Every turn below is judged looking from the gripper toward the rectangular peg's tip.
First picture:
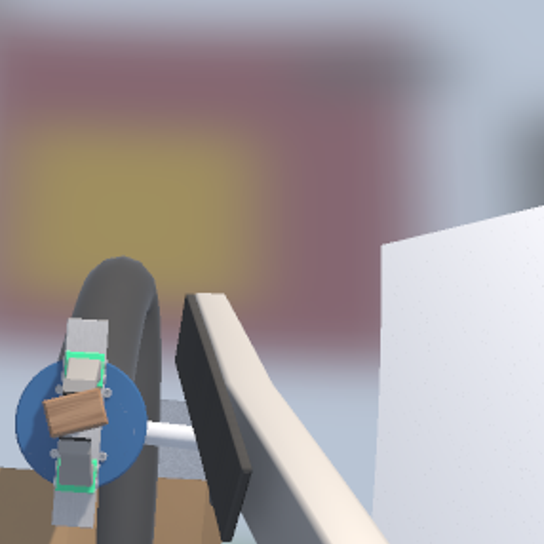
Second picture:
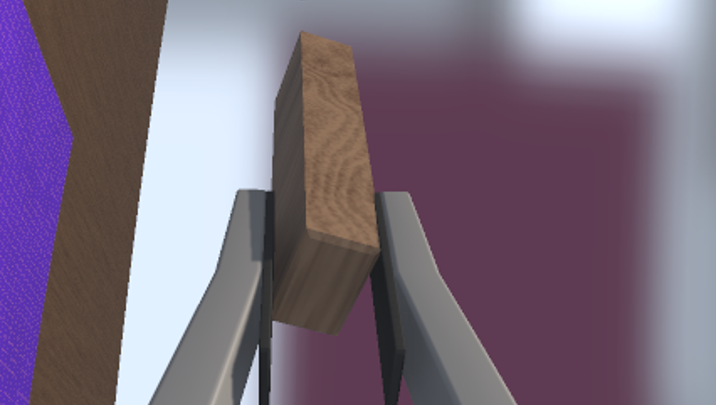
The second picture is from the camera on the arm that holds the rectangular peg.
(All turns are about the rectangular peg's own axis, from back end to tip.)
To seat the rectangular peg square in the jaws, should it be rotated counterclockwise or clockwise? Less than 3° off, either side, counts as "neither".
counterclockwise
